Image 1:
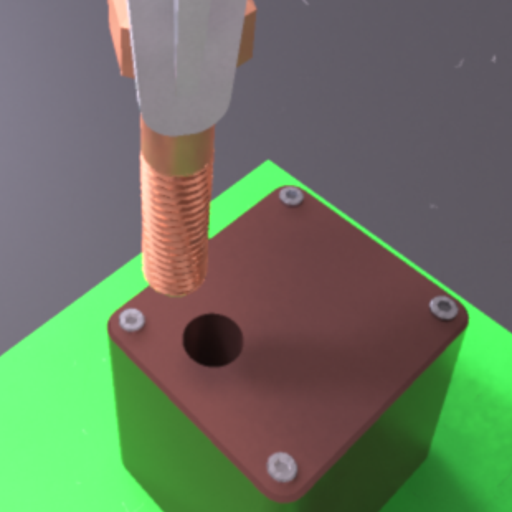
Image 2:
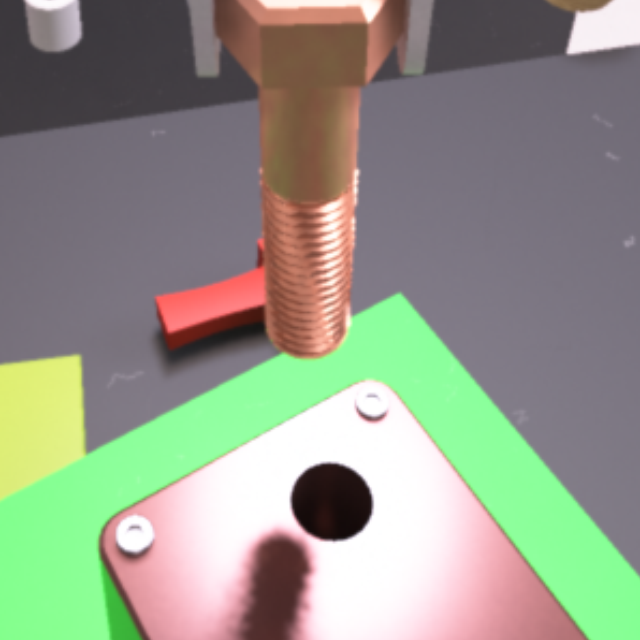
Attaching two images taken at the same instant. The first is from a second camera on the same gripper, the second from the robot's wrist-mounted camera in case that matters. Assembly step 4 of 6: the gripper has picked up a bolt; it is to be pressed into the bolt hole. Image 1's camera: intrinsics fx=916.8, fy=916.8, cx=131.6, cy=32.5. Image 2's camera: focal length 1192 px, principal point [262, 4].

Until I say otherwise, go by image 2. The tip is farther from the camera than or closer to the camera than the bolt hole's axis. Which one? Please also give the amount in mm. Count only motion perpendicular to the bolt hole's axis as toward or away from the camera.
7.9 mm farther
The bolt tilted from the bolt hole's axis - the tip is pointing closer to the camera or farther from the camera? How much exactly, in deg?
1° farther
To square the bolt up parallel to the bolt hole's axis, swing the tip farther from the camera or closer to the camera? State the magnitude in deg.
1° closer
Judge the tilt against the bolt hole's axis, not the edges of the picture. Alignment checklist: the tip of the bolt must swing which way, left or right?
left
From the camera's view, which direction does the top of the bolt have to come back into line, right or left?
Right
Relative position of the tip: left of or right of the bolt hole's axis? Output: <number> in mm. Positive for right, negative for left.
-6.0
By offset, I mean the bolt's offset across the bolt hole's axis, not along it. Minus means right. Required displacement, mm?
-6.0 mm
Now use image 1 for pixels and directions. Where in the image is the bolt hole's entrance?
[212, 339]
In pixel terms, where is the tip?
[175, 270]
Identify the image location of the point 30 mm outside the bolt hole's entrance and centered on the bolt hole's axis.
[214, 249]
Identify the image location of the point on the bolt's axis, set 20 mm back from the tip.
[176, 201]
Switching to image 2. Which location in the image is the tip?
[307, 325]
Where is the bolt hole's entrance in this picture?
[331, 500]
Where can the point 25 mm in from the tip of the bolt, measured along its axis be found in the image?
[308, 210]
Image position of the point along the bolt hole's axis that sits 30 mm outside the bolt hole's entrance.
[344, 388]
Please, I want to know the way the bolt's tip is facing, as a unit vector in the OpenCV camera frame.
[0.02, 0.76, 0.65]
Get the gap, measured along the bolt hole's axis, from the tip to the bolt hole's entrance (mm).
32.2
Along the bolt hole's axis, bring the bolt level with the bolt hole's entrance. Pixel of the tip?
[297, 448]
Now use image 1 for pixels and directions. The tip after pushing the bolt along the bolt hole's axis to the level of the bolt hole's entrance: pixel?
[177, 367]
